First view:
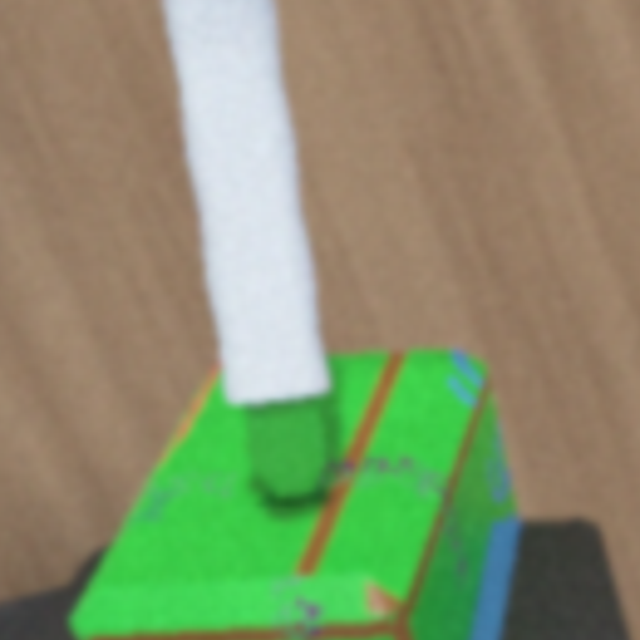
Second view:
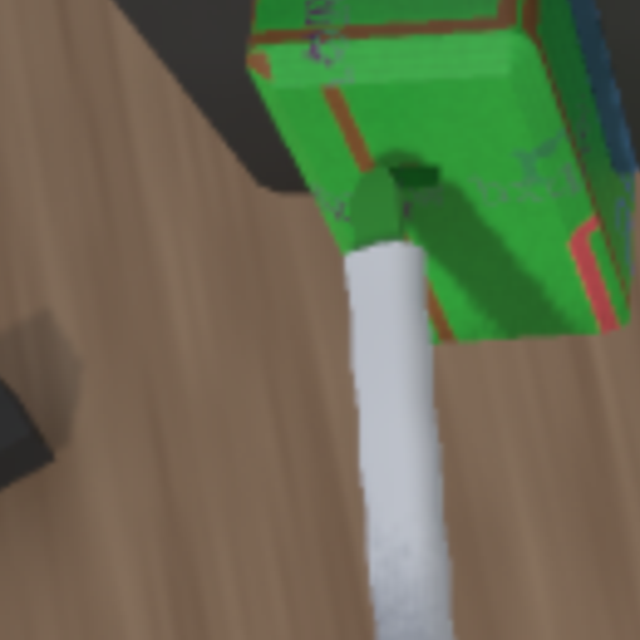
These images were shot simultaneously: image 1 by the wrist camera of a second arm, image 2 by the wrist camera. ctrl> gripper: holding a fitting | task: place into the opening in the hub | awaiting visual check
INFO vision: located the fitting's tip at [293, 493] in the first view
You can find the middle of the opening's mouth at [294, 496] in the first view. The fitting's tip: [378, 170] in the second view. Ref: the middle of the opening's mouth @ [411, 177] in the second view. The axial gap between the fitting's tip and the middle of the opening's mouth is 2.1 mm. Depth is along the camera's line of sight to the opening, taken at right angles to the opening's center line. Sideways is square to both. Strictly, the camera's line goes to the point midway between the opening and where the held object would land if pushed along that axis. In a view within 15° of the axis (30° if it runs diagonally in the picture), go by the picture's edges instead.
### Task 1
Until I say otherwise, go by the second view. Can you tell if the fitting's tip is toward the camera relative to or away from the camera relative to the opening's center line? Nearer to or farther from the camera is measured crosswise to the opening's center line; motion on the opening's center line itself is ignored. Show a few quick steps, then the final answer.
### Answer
The second view: leading end at [378, 170], opening at [411, 177]
The first view: leading end at [293, 493], opening at [294, 496]
Let g be the gap along the axis, d the offset away from the second view's camera, and s the offset to the right in the second view
s ≈ -2.2 mm
In the second view it looks 0.0 mm out along the axis: 0.74 g + 0.68 d + 0.01 s = 0.0
In the first view it looks 0.0 mm across the axis (right is positive): 0.7 d - 0.72 s = 0.0
Solving: g = 2.1 mm, d = -2.3 mm
=> Toward
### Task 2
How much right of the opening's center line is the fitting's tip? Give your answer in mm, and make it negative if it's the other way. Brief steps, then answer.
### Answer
Leading end at [378, 170], opening at [411, 177]
Gap along the axis ≈ 2.1 mm
Pushed straight in, it lands at [380, 147]
Its miss has a component of 33.7 px left
Scale that way ≈ 15.23 px/mm
Offset = 33.7 / 15.23 = 2.2 mm
=> -2.2
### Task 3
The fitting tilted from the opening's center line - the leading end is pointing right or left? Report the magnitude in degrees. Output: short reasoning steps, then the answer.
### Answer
Leading end at [378, 170]
30 mm back along its center line: [411, 594]
If it were straight, that would be at [343, 527]
The difference has a component of 74.8 px right
At about 16.01 px/mm, that's 74.8 / 16.01 = 4.7 mm
Its back end leans asin(4.7 / 30) = 9° that way, so its leading end points left
=> 9° left
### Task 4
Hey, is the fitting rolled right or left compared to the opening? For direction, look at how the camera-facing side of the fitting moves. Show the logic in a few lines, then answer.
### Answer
Across its leading end, its midline runs from [367, 173] to [388, 167]
Matched to the opening, that would run from [363, 171] to [392, 169]
So it's rolled about 25° left
=> Left
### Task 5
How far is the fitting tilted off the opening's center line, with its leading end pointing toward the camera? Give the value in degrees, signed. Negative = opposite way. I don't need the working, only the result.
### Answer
20
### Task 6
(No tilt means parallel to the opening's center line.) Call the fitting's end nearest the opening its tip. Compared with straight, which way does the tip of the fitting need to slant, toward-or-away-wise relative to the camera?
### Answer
Away from the camera
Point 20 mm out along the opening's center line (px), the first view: [210, 203]
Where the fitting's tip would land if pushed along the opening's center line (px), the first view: [301, 522]
